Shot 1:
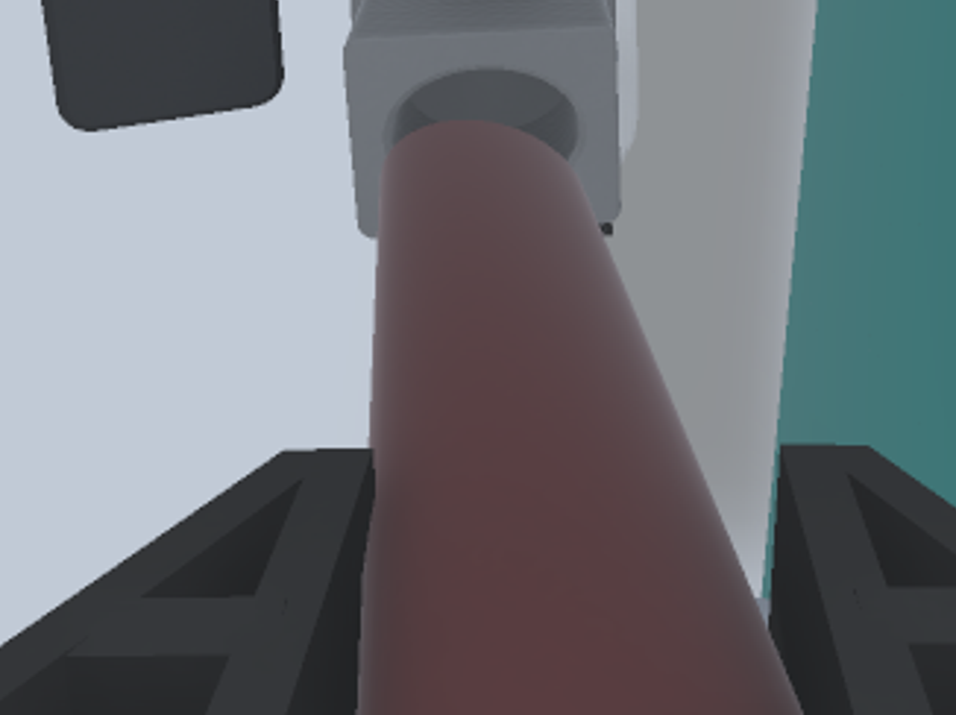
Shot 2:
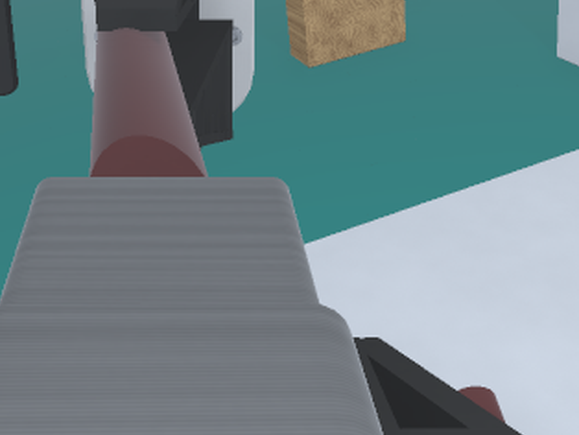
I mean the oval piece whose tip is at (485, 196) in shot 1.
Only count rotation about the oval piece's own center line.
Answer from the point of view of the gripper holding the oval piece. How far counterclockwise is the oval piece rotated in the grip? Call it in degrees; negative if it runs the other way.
-22
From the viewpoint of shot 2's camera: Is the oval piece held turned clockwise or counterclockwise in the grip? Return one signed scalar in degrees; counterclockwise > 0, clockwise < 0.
22
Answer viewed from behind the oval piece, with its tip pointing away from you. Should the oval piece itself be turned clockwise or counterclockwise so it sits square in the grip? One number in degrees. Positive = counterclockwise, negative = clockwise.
22
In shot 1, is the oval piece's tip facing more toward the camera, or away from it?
away
